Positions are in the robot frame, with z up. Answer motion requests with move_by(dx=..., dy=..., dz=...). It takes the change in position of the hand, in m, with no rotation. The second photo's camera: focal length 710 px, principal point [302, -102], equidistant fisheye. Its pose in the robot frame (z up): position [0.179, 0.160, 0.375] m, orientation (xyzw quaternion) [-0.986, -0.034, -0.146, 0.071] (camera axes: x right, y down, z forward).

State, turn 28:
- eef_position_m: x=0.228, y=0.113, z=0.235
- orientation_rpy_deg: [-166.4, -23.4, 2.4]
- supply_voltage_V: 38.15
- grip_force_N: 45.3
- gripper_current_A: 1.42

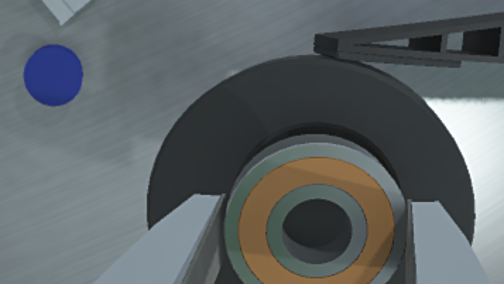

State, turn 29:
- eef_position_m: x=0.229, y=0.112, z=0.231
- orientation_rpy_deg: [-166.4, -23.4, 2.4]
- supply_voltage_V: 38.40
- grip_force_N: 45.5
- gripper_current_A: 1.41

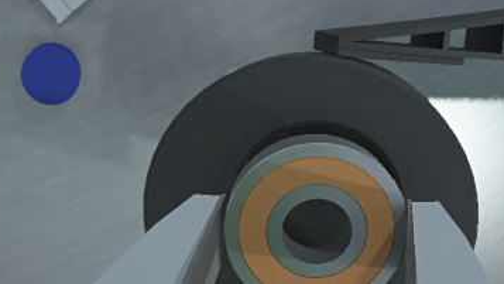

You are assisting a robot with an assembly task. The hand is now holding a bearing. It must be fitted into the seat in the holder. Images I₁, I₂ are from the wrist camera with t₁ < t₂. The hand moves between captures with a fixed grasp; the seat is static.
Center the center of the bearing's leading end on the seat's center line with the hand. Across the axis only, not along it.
move_by(dx=0.000, dy=0.000, dz=0.000)
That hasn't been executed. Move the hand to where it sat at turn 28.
move_by(dx=-0.001, dy=0.001, dz=0.004)
